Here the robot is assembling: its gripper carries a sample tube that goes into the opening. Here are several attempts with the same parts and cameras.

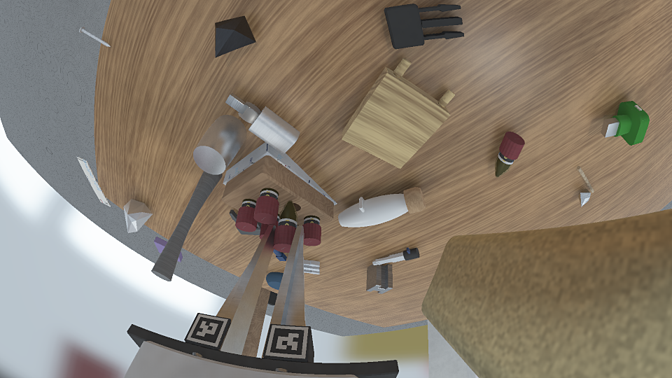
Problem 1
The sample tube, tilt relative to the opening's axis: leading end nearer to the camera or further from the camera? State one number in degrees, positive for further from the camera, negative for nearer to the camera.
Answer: 0

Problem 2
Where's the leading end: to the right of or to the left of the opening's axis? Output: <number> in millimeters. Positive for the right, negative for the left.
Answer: -2.1

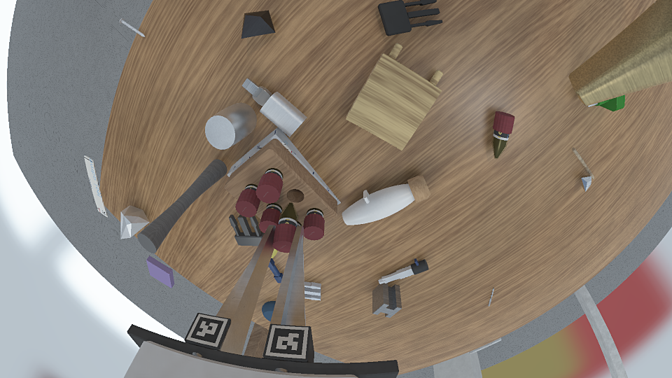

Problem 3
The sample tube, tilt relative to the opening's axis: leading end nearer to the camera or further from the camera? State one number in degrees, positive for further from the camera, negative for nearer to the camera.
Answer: -9

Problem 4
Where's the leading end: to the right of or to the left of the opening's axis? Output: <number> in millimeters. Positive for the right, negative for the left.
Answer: -2.3

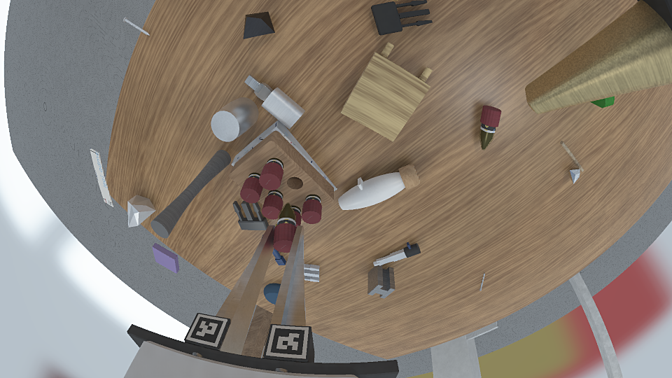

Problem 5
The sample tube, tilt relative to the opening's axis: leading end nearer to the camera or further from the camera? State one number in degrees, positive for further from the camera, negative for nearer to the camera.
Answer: -3

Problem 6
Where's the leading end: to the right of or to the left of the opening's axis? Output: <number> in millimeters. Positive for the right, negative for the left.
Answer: -2.5

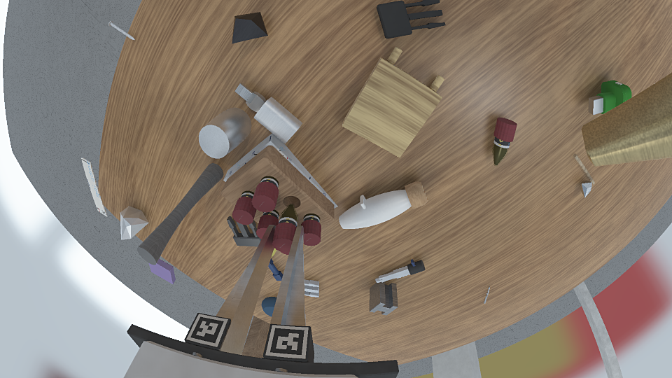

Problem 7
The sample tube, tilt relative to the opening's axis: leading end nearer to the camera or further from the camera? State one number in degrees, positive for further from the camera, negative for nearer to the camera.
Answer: 0

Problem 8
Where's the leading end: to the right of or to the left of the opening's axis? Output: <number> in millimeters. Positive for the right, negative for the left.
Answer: 0.0

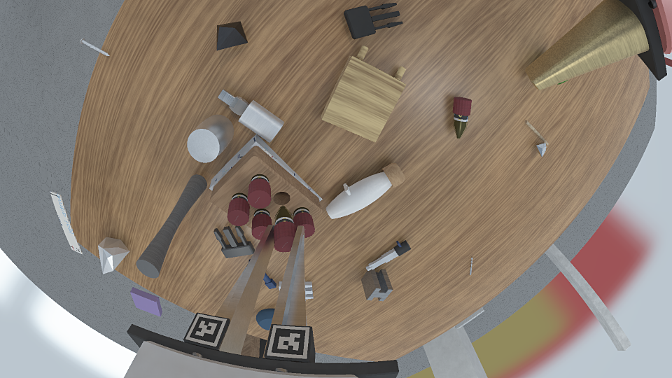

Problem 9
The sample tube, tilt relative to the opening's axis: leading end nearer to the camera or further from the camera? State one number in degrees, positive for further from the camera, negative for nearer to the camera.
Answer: 0

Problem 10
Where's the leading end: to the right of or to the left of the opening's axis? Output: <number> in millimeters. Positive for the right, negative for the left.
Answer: 0.2

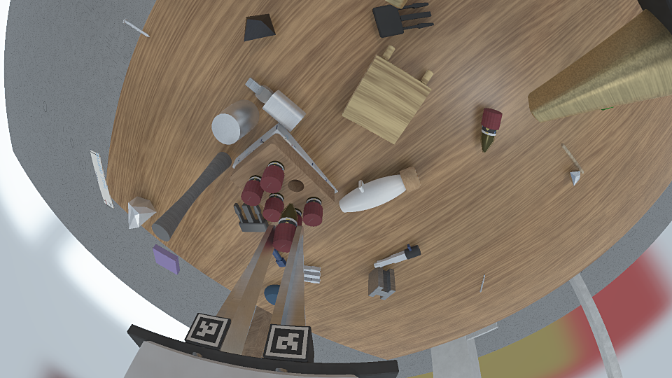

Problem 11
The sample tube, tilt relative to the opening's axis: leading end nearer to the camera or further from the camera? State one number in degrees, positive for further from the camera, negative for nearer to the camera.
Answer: -2

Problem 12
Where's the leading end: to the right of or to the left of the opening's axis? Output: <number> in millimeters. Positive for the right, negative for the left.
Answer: -1.3
